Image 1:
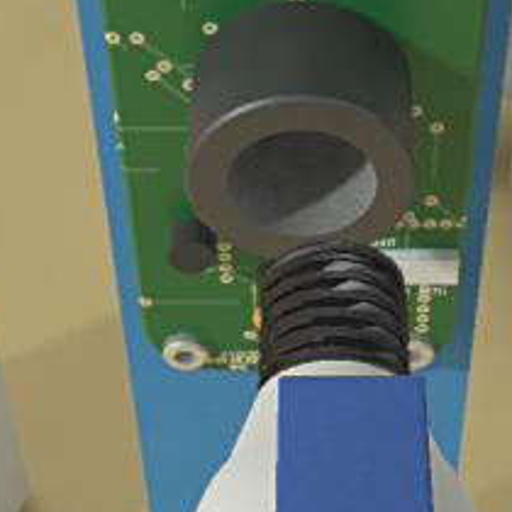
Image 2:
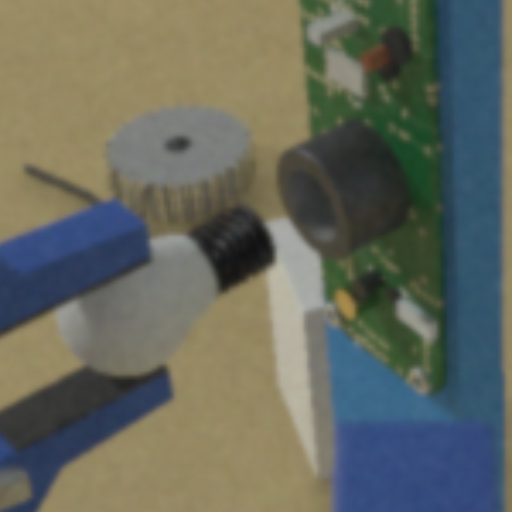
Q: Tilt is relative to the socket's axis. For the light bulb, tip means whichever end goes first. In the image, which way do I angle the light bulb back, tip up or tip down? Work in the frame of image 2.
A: Tip down
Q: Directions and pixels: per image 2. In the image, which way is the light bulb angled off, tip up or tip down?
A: Tip up
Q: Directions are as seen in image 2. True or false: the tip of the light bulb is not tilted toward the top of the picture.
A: False
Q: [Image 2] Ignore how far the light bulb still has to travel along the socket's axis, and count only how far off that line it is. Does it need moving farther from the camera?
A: Yes.
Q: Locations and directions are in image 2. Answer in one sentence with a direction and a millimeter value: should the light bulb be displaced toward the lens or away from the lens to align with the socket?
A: It should be displaced 3.9 mm away from the lens.
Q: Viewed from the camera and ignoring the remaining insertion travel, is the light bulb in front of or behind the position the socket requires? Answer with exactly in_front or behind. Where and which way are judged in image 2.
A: in_front
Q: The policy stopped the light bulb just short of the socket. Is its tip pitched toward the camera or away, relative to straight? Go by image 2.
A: Its tip is pitched toward the camera.
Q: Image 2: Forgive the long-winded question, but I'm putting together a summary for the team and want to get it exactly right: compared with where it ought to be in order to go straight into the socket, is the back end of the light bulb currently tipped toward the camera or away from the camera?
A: Away
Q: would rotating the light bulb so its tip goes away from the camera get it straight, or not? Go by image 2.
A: yes
